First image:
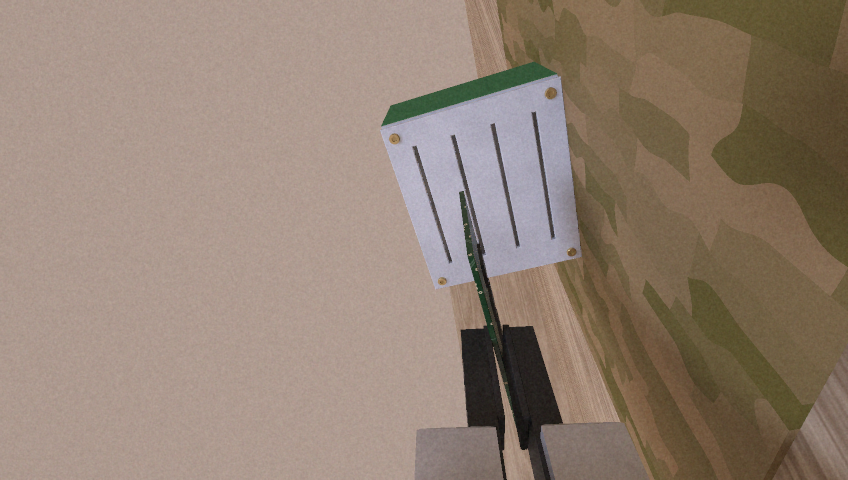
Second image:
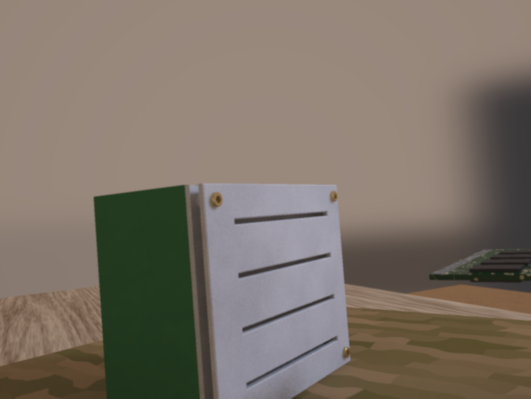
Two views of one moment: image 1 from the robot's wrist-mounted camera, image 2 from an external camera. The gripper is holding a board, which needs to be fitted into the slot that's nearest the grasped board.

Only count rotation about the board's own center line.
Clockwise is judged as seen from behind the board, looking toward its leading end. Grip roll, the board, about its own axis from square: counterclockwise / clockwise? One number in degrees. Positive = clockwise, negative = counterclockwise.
-11
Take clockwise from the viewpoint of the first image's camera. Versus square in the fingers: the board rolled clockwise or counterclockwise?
Counterclockwise
